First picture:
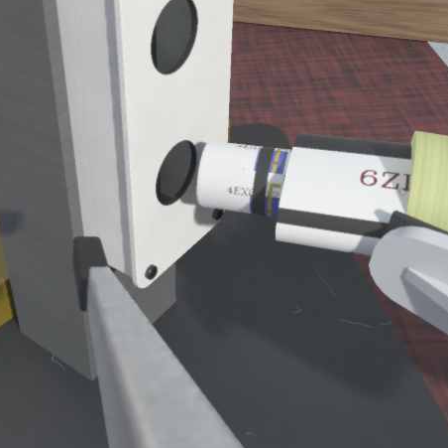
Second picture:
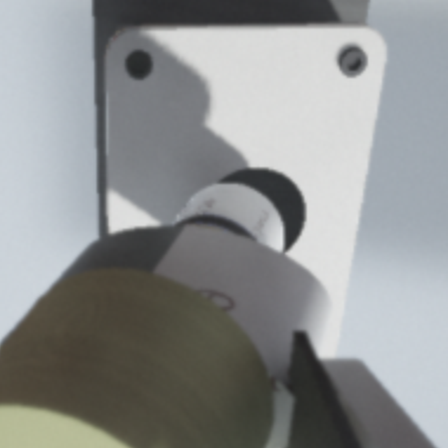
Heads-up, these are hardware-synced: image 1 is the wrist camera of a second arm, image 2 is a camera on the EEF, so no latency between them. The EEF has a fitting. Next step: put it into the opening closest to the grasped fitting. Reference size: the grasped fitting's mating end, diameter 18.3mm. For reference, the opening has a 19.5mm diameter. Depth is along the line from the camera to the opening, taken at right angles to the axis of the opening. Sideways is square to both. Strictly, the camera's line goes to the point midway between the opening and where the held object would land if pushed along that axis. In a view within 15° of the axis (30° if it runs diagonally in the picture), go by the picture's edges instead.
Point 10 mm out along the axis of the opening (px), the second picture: [261, 242]

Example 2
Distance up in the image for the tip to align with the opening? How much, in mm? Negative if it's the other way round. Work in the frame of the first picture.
-2.7

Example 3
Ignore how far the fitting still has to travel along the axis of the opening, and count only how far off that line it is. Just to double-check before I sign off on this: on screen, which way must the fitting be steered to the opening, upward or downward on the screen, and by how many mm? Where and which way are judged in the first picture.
Downward, 2.7 mm
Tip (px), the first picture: [204, 173]

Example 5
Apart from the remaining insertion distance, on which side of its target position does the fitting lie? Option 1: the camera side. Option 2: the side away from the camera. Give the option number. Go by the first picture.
2

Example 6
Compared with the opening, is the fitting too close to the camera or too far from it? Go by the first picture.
Too far
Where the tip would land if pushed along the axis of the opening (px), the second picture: [227, 217]

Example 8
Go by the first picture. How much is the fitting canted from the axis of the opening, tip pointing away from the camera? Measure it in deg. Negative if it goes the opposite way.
-15

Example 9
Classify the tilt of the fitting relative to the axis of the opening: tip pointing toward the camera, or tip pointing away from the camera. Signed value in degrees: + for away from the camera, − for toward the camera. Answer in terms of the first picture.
-15
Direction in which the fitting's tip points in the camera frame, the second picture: [0.35, -0.52, 0.78]
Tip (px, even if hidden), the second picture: [231, 231]

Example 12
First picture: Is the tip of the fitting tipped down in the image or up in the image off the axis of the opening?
Down

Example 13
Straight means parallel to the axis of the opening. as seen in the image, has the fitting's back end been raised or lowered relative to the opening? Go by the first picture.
it's been raised.
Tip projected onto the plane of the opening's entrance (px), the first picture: [186, 166]
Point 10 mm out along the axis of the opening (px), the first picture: [207, 185]
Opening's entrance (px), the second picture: [252, 218]
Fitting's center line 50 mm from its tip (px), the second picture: [137, 393]
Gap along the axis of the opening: 6.2 mm
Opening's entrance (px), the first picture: [176, 173]
